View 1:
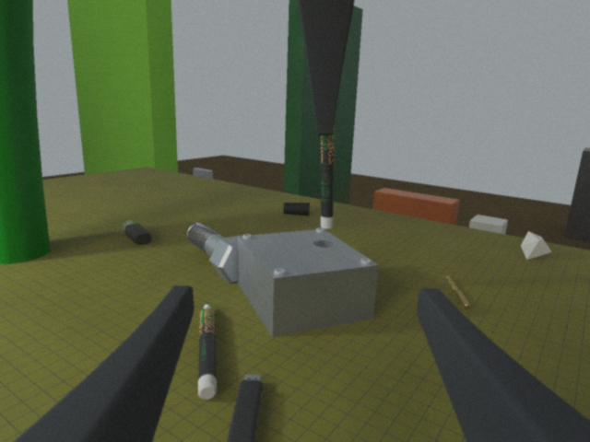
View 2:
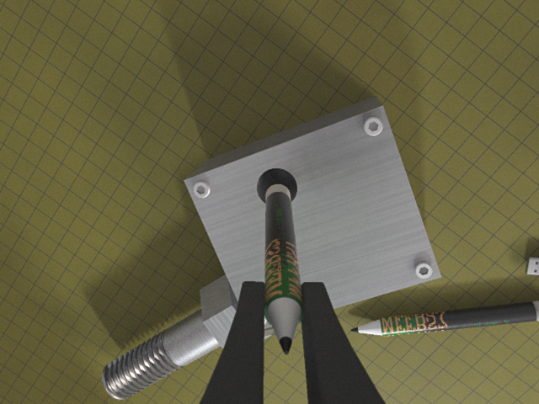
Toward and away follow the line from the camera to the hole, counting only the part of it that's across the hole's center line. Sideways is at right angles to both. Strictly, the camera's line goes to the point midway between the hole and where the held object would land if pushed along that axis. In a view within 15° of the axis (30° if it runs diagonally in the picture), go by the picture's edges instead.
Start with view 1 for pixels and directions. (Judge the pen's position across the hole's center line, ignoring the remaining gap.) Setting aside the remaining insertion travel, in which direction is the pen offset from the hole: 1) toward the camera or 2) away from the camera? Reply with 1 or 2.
1
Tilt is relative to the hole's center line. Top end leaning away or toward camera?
toward
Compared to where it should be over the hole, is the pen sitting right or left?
right
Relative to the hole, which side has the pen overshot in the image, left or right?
Right
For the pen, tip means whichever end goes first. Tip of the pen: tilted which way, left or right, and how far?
3° to the right
